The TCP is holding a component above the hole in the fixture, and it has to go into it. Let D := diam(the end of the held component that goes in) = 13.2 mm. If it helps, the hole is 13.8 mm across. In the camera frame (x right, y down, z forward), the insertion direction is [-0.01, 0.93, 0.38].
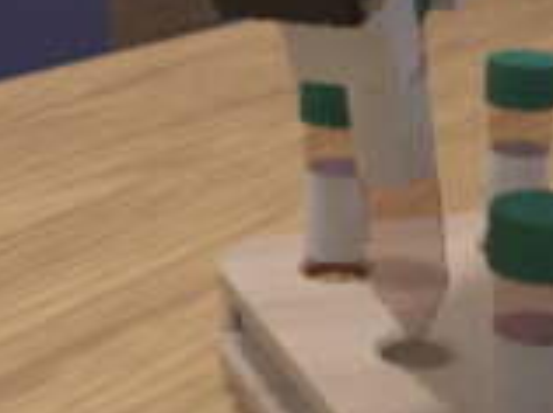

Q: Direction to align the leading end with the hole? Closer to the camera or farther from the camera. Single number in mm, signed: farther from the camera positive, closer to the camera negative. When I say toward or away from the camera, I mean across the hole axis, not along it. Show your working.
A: Leading end at [417, 333], hole at [417, 349]
Gap along the axis ≈ 3.2 mm
Pushed straight in, it lands at [416, 349]
Its miss has a component of 0.3 px closer to the camera
Scale that way ≈ 2.33 px/mm
Offset = 0.3 / 2.33 = 0.1 mm
Answer: +0.1

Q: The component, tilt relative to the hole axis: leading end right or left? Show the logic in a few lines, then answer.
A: Leading end at [417, 333]
50 mm back along its center line: [389, 98]
If it were straight, that would be at [429, 65]
The difference has a component of 37.4 px left
At about 6.06 px/mm, that's 37.4 / 6.06 = 6.2 mm
Its back end leans asin(6.2 / 50) = 7° that way, so its leading end points right
Answer: right

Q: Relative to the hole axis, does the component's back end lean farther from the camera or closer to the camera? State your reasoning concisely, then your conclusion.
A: If it were straight, the component would be seen about 65° from end-on
It's seen about 50° from end-on
Its back end leans 65 - 50 = 15° closer to the camera, so its leading end points farther from the camera
Answer: closer

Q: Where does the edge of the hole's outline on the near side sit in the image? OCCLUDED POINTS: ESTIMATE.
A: [416, 365]

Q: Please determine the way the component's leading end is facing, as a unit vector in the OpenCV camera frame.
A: [0.14, 0.78, 0.61]
